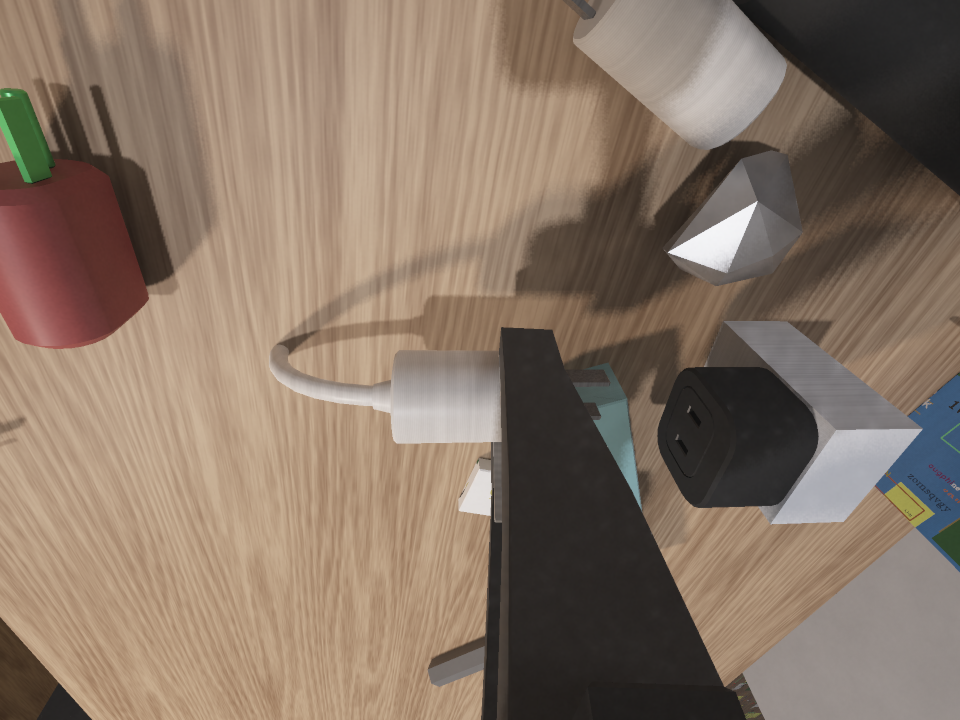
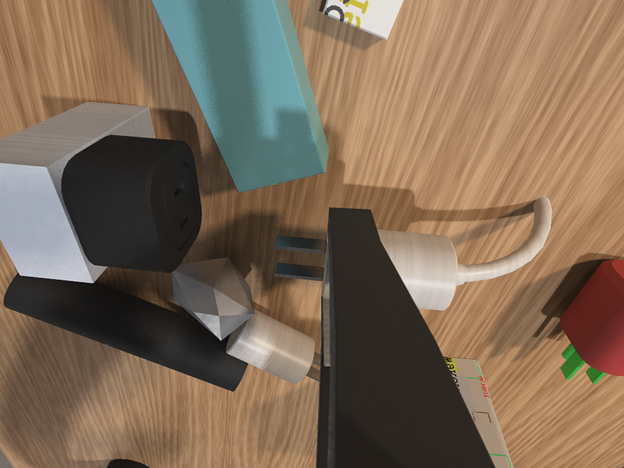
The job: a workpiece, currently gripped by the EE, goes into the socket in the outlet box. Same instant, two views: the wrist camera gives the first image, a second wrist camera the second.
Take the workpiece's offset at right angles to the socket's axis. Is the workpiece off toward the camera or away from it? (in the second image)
away
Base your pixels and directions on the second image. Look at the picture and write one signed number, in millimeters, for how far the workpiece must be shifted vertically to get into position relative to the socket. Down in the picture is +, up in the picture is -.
-14.0 mm
